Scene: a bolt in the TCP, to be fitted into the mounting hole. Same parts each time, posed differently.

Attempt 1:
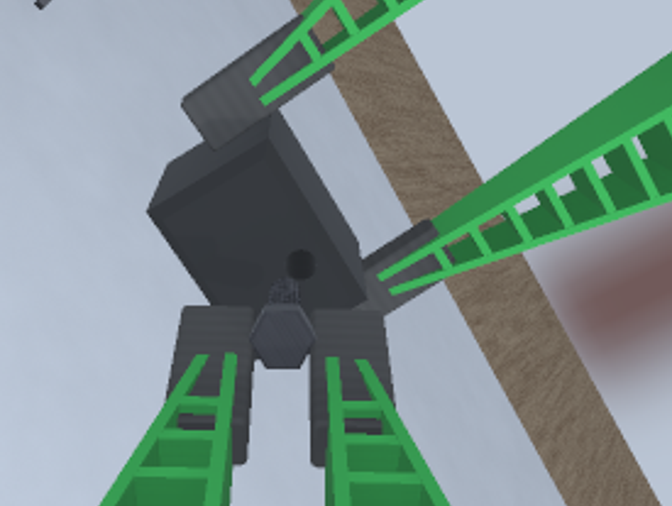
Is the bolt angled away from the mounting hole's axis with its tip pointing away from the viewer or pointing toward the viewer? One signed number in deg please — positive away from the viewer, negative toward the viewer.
+11
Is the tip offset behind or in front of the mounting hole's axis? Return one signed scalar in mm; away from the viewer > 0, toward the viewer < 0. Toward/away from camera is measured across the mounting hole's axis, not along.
+2.0
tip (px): [285, 292]
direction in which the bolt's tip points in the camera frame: [0.01, -0.28, 0.96]

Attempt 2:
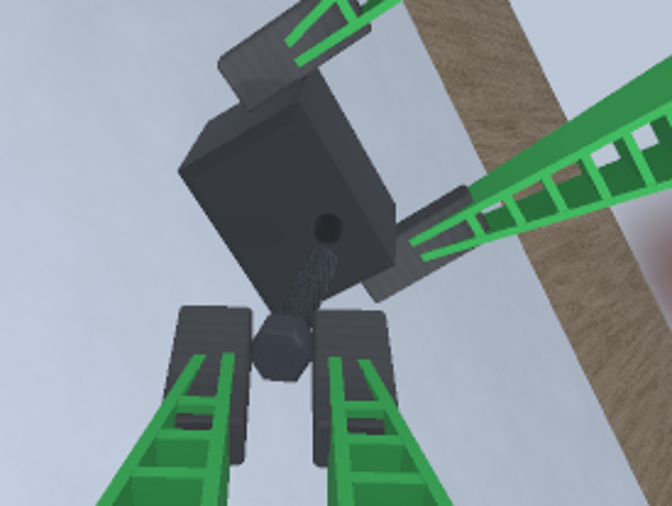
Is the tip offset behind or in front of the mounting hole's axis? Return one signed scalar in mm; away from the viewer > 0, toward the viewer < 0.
+1.1
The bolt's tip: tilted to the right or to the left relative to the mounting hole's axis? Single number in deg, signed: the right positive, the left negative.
+7
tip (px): [322, 261]
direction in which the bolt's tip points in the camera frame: [0.21, -0.49, 0.84]

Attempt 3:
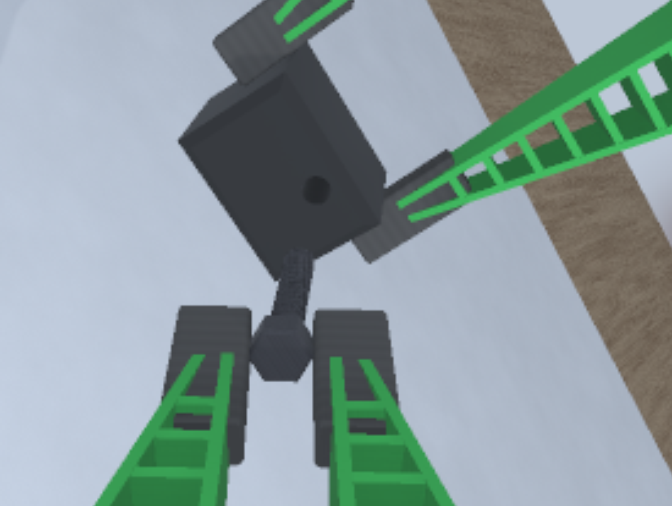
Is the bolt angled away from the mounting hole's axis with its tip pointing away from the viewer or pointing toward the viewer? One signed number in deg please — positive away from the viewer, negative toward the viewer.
+1
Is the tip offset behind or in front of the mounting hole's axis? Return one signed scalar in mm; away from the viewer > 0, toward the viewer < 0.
+2.2
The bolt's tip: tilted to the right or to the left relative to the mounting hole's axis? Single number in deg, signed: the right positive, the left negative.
-2
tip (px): [299, 261]
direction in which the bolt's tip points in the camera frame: [0.09, -0.50, 0.86]

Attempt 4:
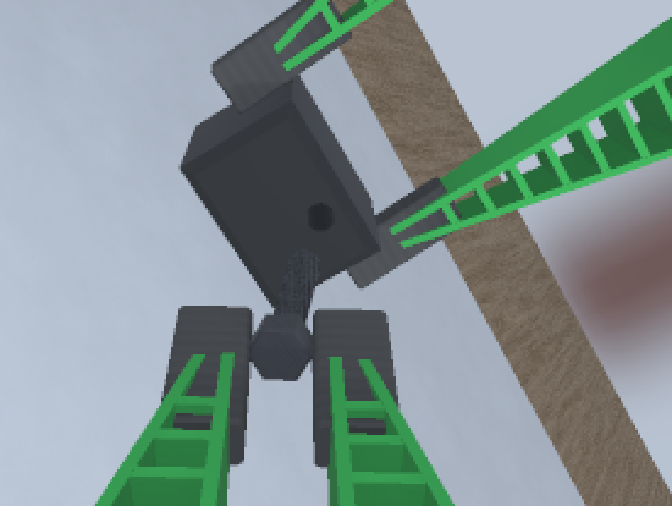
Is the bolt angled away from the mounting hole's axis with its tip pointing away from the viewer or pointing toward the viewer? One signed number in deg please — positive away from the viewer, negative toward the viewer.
0
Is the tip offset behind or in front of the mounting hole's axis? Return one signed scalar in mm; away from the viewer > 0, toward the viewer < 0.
-1.2
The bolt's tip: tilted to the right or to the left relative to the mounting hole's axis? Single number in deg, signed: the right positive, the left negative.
+6
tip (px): [305, 264]
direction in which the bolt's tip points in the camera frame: [0.12, -0.48, 0.87]

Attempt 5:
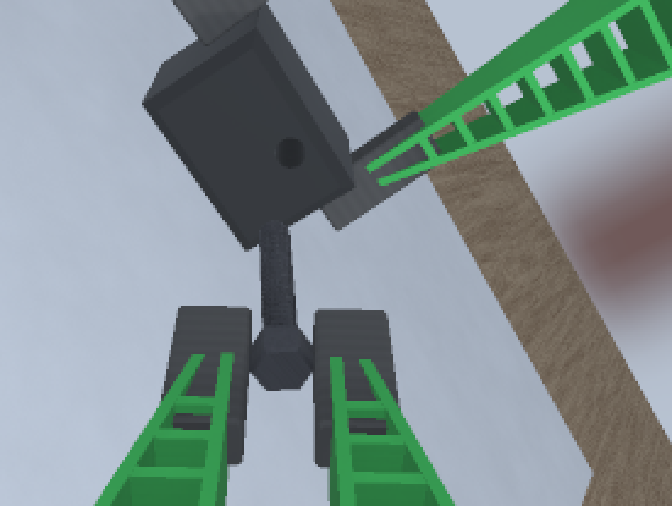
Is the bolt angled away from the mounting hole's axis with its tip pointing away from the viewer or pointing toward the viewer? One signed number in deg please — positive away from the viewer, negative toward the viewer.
-12
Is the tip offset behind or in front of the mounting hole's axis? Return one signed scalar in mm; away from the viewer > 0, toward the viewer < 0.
+5.2
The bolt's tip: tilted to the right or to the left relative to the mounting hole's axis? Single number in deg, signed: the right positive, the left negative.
-3
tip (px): [274, 233]
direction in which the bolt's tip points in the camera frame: [-0.04, -0.68, 0.73]

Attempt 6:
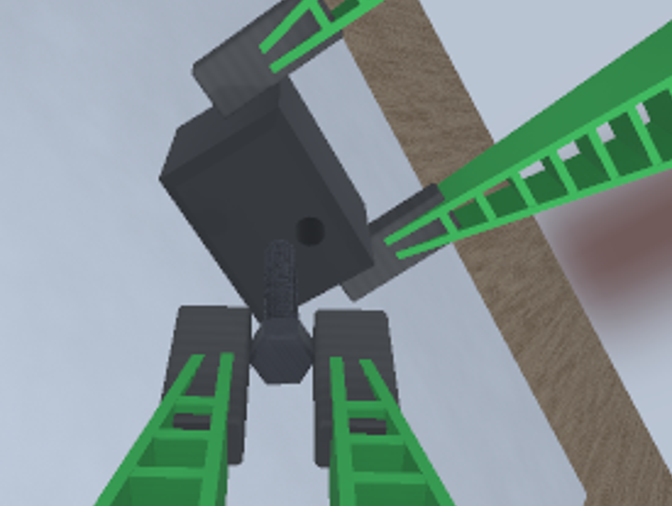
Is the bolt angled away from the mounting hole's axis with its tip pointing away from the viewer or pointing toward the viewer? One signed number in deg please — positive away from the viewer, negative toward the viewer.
-3
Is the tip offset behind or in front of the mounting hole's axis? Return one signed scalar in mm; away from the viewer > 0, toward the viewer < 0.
-1.7
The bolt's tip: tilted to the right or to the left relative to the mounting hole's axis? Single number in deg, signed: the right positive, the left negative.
-1
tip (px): [280, 253]
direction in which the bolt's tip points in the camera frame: [-0.01, -0.55, 0.83]

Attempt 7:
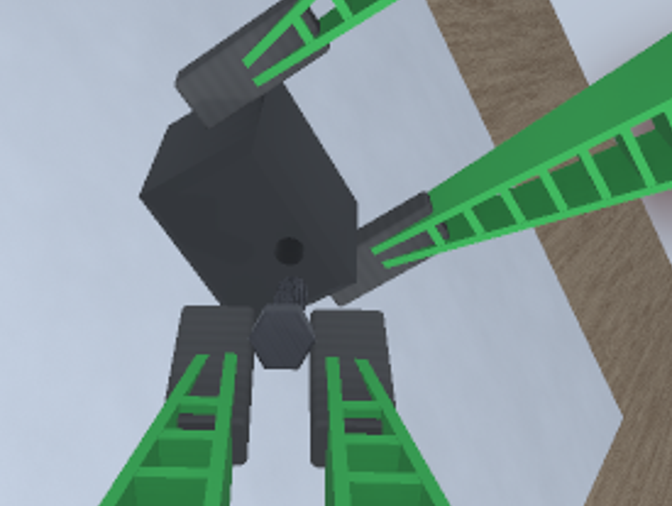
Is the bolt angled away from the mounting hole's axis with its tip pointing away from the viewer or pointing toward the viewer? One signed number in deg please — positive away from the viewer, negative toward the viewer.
+21
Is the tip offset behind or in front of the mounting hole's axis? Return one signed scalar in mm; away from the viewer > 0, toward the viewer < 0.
+0.5
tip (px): [292, 291]
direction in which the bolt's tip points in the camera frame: [0.05, -0.29, 0.96]

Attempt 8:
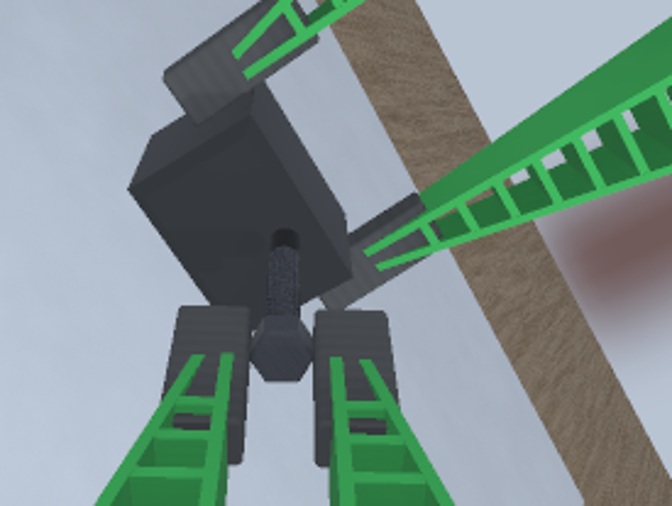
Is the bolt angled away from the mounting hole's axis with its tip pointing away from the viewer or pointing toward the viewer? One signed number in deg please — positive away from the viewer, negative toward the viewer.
0
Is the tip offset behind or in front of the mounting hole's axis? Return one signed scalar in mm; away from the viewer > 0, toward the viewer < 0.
0.0
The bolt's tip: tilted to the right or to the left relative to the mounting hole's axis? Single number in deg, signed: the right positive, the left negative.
0
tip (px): [284, 259]
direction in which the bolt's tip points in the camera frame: [0.01, -0.51, 0.86]
